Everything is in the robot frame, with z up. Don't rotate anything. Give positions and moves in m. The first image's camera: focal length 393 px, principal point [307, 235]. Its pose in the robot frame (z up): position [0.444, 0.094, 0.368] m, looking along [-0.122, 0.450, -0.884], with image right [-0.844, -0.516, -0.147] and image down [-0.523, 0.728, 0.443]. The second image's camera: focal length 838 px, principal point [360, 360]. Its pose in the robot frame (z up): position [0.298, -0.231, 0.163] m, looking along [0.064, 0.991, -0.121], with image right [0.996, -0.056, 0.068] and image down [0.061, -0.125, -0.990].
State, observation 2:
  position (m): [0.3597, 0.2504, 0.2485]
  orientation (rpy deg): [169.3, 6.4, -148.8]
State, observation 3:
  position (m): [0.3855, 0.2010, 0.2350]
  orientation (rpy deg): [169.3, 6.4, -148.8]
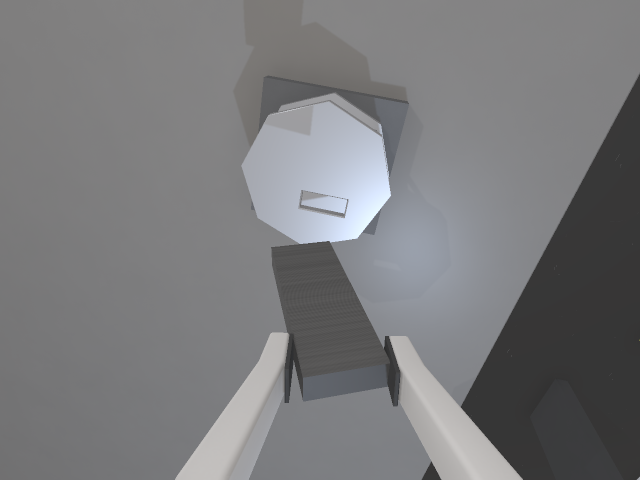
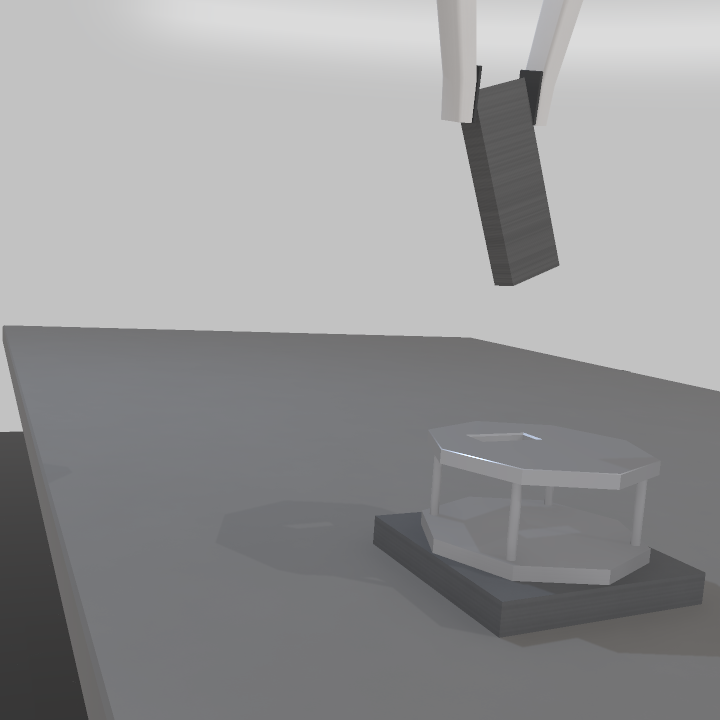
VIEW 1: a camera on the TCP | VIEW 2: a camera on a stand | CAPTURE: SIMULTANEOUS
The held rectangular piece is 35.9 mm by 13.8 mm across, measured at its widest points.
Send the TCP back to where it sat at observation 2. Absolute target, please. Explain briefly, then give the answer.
Now at [0.3855, 0.2010, 0.2350]
Move by [-0.0258, 0.0494, 0.0135]
x: 0.3855 - 0.0258 = 0.3597
y: 0.2010 + 0.0494 = 0.2504
z: 0.2350 + 0.0135 = 0.2485
=> [0.3597, 0.2504, 0.2485]
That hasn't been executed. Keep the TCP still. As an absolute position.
[0.3855, 0.2010, 0.2350]
